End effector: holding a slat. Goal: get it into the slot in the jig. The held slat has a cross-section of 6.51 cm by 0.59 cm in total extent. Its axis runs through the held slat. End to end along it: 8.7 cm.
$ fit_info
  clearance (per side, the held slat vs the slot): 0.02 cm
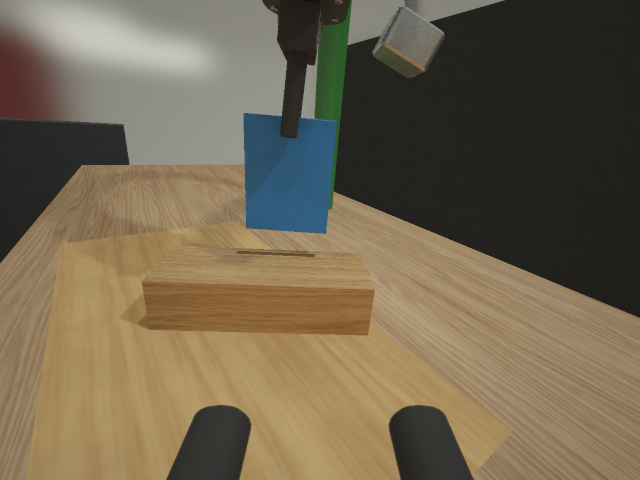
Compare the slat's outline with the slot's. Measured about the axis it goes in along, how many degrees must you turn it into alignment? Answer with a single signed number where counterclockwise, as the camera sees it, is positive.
+2 degrees
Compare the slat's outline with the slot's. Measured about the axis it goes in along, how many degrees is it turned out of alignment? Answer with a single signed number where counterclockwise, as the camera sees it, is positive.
-2 degrees
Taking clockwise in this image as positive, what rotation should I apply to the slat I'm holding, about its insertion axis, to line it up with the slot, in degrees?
-2°
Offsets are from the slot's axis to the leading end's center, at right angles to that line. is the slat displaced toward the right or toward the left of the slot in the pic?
toward the right
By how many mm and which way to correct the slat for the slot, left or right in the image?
8 mm left
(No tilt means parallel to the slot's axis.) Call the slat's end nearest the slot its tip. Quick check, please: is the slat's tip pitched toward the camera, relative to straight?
No
